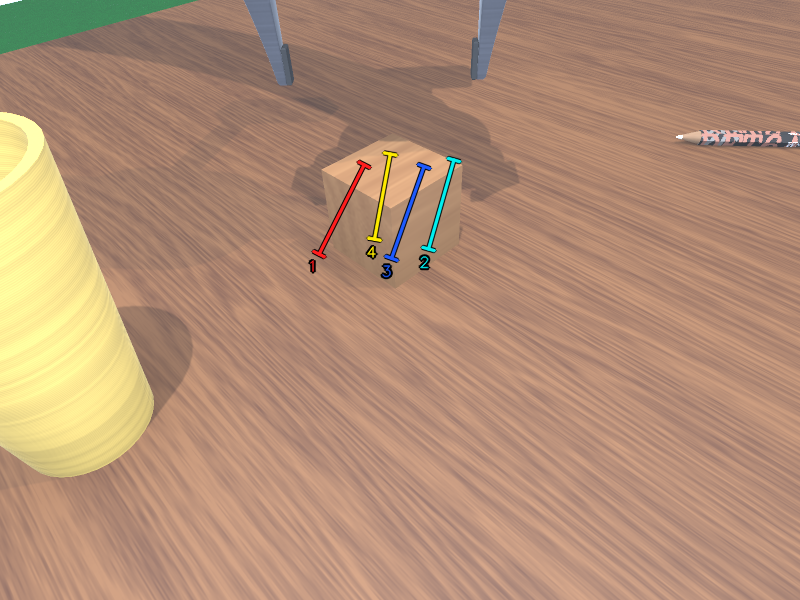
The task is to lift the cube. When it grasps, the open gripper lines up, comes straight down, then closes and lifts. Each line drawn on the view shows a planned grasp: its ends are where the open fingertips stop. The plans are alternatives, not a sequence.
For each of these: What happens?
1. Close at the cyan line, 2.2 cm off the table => It slips out as the fingers close.
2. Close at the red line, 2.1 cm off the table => It slips out as the fingers close.
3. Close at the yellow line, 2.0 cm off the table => A finger hits the cube on the way in.
